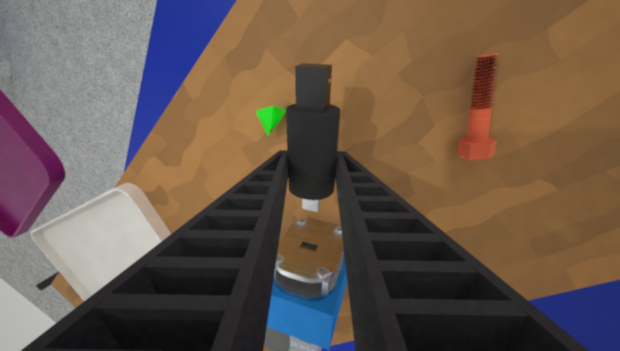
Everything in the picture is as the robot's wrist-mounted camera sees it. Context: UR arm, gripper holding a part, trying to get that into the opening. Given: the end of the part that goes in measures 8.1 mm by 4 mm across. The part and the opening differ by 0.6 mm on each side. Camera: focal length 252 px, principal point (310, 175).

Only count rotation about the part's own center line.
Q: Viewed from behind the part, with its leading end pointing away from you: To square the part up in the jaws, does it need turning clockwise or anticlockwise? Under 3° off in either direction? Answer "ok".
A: Anticlockwise
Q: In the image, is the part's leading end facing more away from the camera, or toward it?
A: Away
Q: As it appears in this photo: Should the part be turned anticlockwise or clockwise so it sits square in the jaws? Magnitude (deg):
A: 18° anticlockwise
